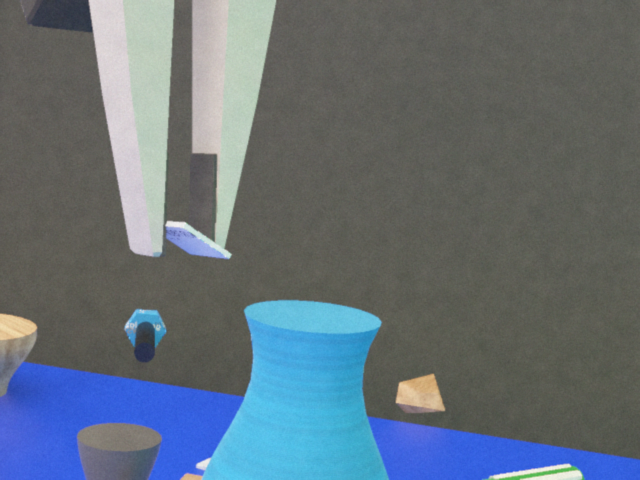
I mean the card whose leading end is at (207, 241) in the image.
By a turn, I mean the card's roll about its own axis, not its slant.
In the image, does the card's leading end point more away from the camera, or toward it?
Toward
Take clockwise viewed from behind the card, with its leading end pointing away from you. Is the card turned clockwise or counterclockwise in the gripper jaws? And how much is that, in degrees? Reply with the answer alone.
Counterclockwise, 31°
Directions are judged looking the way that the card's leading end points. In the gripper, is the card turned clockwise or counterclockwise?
Counterclockwise
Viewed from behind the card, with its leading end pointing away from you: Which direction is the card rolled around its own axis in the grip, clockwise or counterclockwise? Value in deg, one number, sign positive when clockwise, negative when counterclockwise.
-31
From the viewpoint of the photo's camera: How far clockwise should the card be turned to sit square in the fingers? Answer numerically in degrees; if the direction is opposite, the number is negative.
-31
